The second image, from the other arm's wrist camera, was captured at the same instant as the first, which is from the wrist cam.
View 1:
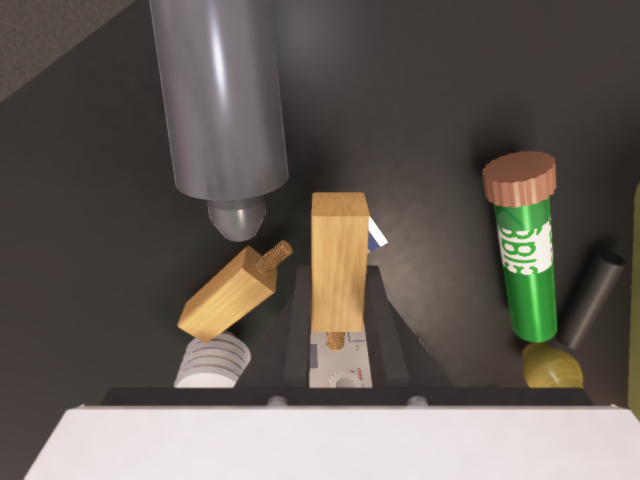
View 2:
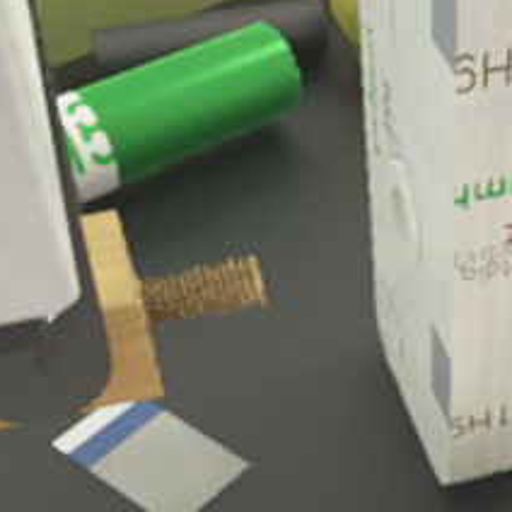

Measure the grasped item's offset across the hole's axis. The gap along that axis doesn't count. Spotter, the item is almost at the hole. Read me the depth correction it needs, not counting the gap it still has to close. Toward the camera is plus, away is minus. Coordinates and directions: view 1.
+2.4 mm
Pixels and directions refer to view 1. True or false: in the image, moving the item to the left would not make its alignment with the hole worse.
False
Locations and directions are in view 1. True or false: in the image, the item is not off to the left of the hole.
False
